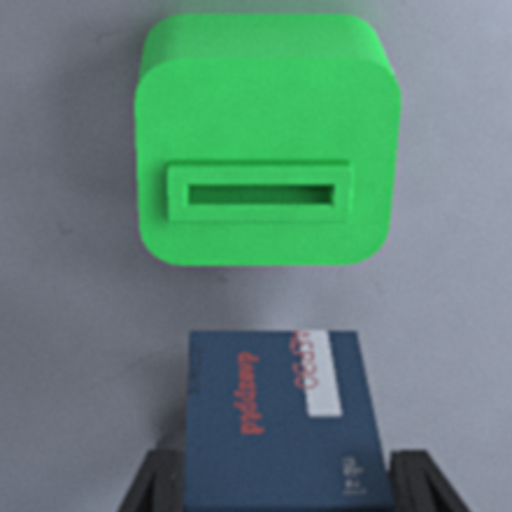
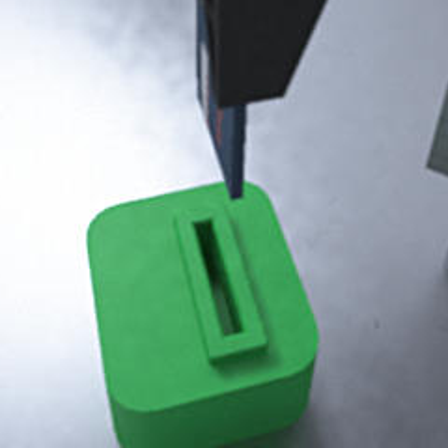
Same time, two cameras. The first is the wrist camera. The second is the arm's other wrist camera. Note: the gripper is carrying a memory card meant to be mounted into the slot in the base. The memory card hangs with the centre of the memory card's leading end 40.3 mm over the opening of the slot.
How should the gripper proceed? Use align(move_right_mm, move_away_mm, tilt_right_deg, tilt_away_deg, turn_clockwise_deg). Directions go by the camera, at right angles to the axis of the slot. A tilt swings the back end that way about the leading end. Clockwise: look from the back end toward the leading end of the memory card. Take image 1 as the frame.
align(-0.1, 0.1, 0, 0, 0)
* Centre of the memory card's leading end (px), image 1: [272, 335]
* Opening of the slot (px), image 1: [259, 196]
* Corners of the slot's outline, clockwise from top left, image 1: [187, 186], [331, 186], [330, 206], [187, 206]
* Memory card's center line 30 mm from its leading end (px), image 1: [287, 498]
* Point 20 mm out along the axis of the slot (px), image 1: [264, 257]
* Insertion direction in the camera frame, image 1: [0.00, -0.45, 0.89]
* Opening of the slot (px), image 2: [217, 274]
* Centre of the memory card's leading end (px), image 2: [218, 144]
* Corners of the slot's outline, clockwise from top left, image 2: [193, 223], [212, 219], [244, 330], [224, 335]
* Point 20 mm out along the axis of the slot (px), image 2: [218, 215]
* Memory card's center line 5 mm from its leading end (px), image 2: [218, 124]
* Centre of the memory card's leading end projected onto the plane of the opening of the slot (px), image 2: [217, 273]
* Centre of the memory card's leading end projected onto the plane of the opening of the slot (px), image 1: [259, 195]
